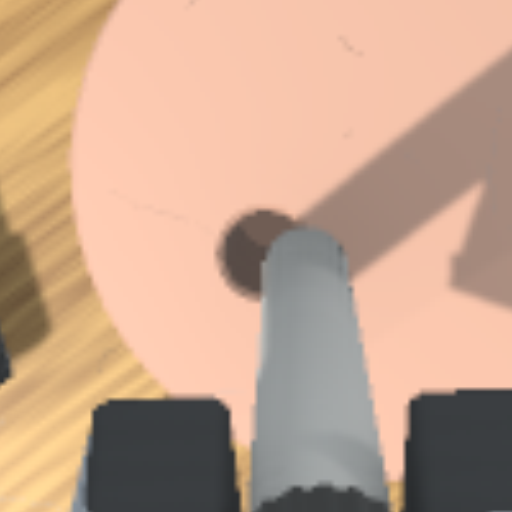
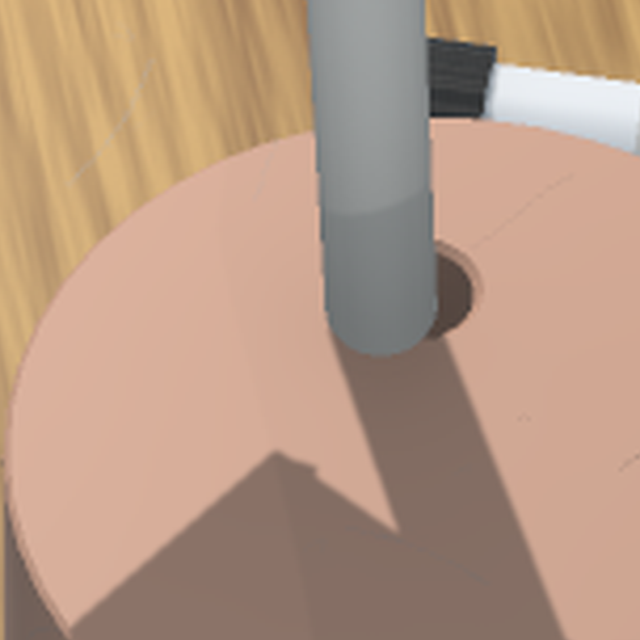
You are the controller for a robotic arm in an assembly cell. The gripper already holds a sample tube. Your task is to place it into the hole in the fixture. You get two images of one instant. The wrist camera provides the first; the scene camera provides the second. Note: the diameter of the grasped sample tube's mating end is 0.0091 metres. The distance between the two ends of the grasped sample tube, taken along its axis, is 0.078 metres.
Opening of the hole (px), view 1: (266, 253)
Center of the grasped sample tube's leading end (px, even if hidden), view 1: (306, 265)
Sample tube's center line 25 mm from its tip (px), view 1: (309, 331)
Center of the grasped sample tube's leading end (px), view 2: (381, 317)
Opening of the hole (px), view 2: (416, 287)
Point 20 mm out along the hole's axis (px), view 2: (427, 125)
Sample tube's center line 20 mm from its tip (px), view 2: (373, 151)
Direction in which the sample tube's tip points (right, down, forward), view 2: [0.01, 0.68, 0.73]
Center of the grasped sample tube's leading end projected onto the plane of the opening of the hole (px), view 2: (381, 320)
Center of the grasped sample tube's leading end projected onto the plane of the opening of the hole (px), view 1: (306, 264)
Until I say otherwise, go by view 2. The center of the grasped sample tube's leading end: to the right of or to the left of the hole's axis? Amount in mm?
3 mm left
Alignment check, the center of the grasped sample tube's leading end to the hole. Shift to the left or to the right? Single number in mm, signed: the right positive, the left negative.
3
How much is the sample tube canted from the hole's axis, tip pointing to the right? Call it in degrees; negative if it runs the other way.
4
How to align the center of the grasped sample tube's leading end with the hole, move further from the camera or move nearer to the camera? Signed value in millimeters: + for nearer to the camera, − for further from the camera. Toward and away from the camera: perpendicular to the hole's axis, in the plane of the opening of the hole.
-4
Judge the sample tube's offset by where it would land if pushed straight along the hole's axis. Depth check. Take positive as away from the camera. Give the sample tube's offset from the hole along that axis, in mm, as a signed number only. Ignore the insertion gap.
-4
